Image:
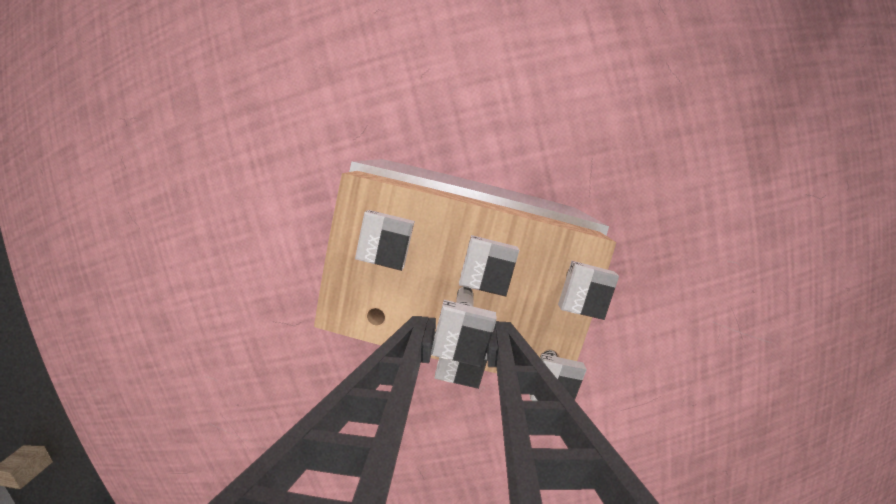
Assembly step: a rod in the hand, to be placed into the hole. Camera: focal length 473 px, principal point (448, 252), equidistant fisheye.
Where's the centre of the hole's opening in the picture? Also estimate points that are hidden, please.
(375, 317)

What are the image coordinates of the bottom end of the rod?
(465, 294)

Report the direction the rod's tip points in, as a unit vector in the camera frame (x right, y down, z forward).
[0.05, -0.22, 0.97]

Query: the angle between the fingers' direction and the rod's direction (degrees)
2 deg

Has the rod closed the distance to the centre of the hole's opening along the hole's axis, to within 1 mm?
Yes

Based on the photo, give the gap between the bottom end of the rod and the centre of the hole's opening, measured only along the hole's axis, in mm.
0.2 mm

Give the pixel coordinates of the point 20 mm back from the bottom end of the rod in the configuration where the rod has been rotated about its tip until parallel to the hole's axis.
(464, 317)

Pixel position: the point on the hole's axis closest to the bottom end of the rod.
(375, 317)

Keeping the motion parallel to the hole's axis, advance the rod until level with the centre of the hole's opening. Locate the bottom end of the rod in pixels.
(465, 294)

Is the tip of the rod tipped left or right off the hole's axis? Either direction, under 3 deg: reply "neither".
neither

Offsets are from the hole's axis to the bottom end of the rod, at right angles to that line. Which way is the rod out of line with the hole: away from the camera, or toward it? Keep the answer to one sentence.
It is out of line toward the camera.

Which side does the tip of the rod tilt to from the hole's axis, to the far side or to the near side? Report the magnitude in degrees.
Near side, 1 deg

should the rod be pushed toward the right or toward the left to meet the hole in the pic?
toward the left

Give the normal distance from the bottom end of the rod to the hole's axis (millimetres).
28.2 mm
